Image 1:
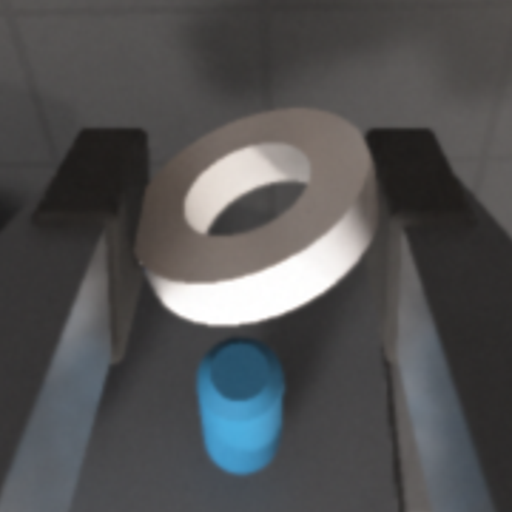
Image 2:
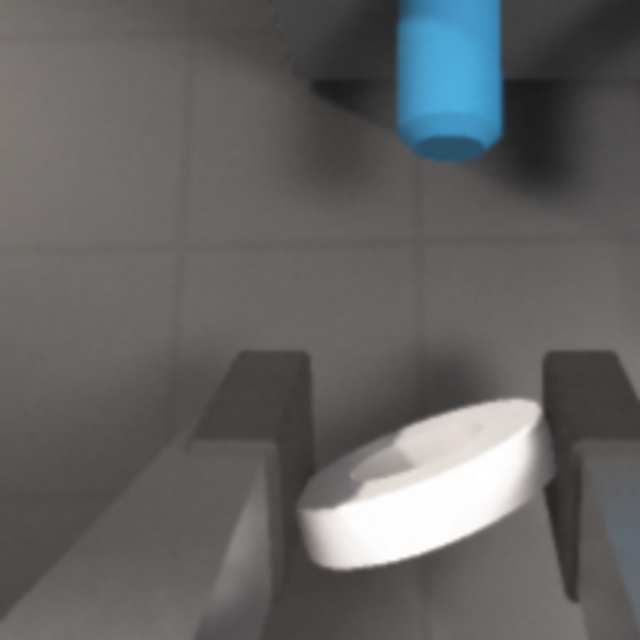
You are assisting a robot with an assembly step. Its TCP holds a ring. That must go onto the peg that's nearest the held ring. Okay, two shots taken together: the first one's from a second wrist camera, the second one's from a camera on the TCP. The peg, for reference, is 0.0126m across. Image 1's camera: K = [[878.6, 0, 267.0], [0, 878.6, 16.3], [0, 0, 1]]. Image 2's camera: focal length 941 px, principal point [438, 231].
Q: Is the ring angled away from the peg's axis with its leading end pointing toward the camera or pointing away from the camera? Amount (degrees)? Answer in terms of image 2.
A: Toward, 17°
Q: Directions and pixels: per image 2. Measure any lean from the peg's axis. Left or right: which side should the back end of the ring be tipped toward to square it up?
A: Left
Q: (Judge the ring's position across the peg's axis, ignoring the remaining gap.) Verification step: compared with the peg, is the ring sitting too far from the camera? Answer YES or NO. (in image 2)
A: YES
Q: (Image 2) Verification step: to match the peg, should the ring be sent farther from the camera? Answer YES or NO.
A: NO
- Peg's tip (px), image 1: [239, 371]
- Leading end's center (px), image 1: [264, 225]
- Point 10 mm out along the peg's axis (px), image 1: [238, 340]
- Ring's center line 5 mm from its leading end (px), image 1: [250, 194]
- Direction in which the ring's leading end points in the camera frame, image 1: [0.34, 0.83, 0.43]
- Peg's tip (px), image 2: [449, 148]
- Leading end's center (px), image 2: [416, 450]
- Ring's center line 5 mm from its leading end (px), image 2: [432, 492]
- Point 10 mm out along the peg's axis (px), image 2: [449, 228]
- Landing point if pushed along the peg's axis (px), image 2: [418, 156]
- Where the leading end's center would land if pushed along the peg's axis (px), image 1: [265, 355]
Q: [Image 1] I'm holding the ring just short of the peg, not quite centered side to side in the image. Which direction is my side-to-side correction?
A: Leftward.
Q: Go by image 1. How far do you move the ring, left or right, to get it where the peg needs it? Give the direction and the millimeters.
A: 3.8 mm left
